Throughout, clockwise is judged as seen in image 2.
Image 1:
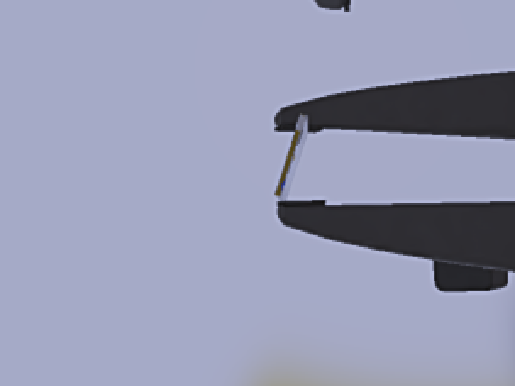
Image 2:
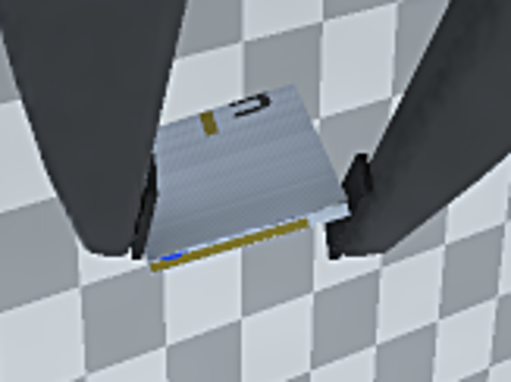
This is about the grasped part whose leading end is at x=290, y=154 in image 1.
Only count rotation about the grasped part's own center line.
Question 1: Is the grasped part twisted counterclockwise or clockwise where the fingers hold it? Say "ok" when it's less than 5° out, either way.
Counterclockwise
